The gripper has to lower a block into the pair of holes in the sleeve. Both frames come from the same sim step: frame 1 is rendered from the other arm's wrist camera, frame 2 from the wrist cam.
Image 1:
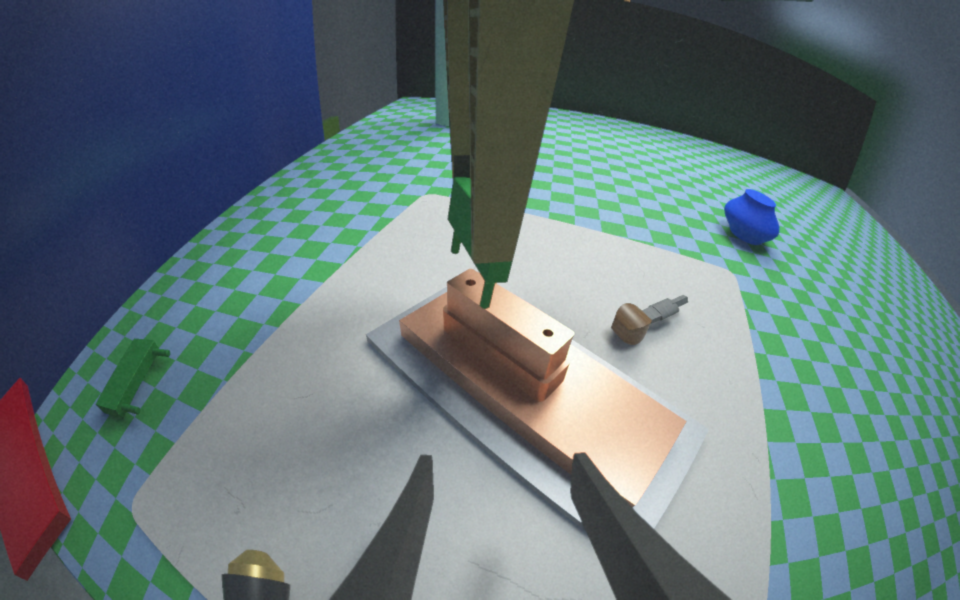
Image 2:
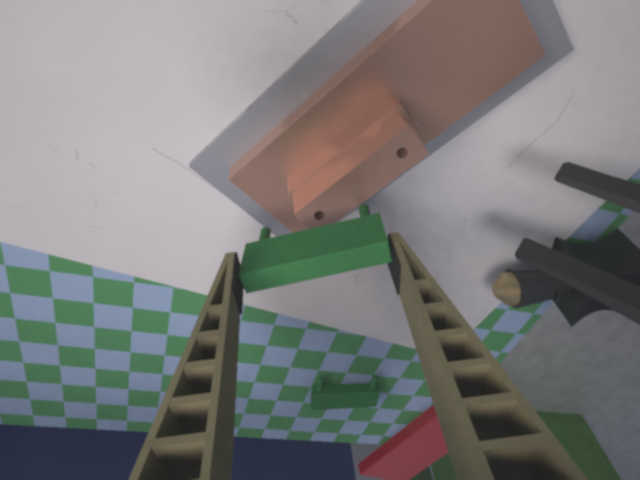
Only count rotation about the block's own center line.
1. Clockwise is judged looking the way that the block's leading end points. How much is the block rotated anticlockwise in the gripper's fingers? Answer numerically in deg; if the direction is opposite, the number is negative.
9
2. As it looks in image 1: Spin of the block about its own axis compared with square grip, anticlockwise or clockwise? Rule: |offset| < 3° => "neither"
anticlockwise
